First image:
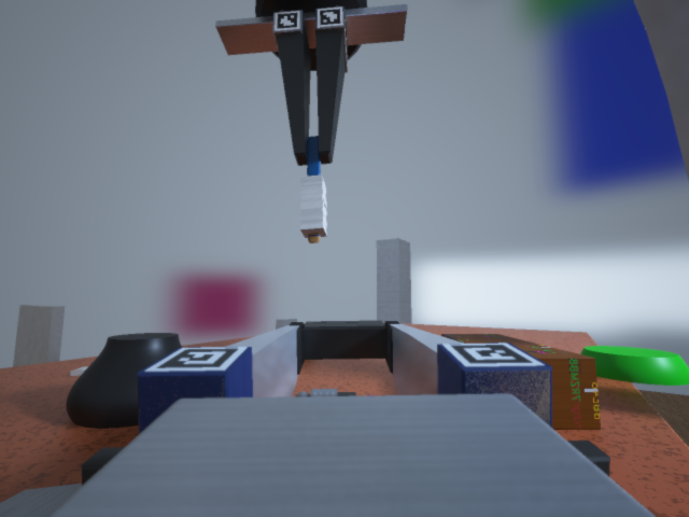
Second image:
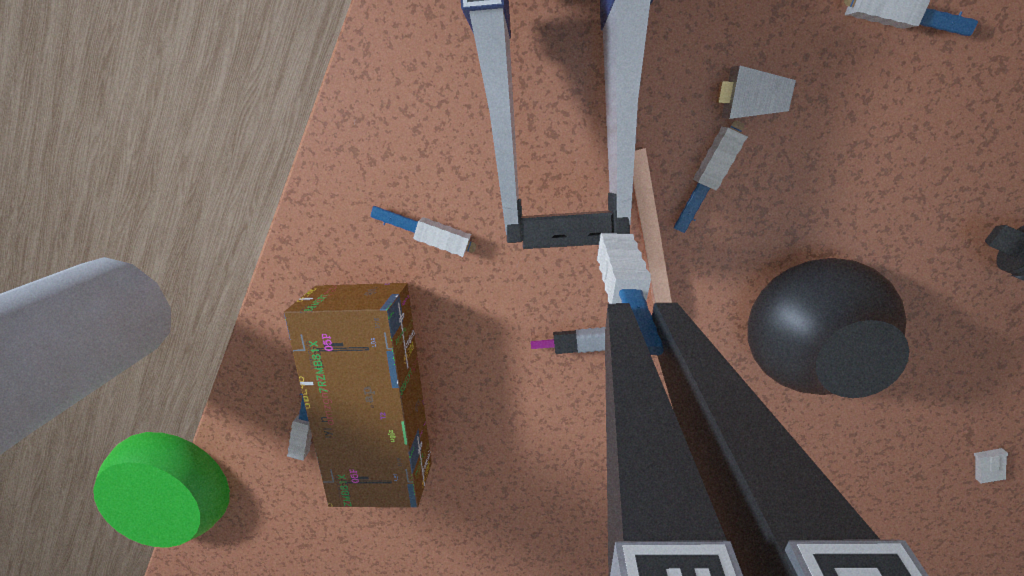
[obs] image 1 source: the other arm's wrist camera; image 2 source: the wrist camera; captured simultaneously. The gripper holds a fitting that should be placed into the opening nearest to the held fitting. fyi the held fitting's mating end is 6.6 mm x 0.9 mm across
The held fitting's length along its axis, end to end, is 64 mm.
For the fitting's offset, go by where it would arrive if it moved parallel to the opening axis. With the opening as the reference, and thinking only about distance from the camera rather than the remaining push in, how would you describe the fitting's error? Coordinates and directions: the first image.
Closer to the camera than the target

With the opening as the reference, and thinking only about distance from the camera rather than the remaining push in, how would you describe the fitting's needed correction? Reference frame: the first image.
Further from the camera

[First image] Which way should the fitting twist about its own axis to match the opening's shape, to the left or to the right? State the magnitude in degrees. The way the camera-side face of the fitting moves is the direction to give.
right, 6.3°

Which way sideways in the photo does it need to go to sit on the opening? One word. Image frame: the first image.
right

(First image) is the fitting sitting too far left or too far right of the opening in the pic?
too far left

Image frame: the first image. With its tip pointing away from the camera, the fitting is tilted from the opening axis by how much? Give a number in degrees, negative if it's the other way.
-20.9

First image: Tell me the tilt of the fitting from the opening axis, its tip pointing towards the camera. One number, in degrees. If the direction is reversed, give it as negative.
20.9
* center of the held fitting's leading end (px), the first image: (314, 242)
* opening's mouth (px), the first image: (319, 322)
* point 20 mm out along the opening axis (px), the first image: (319, 284)
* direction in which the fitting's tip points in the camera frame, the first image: [0.04, 0.95, -0.32]
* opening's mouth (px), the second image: (595, 234)
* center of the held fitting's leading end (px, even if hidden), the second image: (612, 240)
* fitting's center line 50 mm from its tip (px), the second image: (639, 319)
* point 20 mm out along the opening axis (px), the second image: (600, 239)
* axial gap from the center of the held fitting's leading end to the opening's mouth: 41.4 mm
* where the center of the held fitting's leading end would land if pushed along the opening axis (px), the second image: (600, 230)
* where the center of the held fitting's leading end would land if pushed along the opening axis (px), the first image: (315, 323)
